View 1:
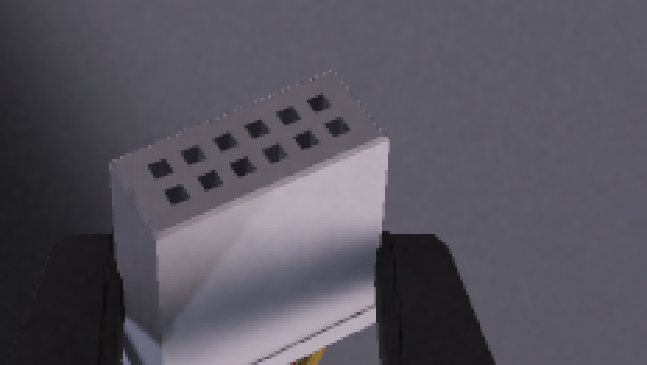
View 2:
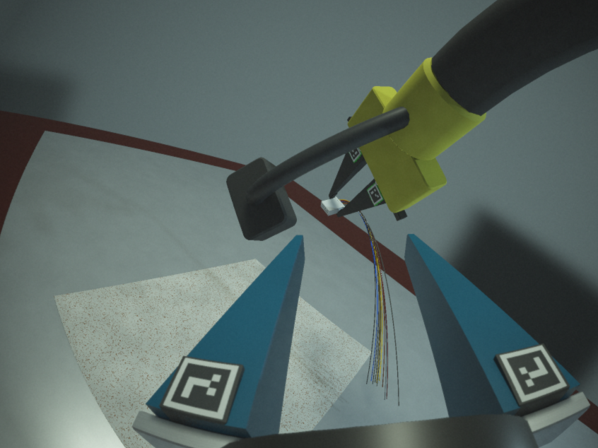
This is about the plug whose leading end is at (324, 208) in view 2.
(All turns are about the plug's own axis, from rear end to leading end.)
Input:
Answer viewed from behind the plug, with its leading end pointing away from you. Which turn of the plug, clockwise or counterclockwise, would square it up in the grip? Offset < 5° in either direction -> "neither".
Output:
counterclockwise

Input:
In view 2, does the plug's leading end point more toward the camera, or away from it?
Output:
toward

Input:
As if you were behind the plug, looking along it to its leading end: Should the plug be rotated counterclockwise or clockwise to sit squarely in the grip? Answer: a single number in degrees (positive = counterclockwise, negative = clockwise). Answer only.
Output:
29
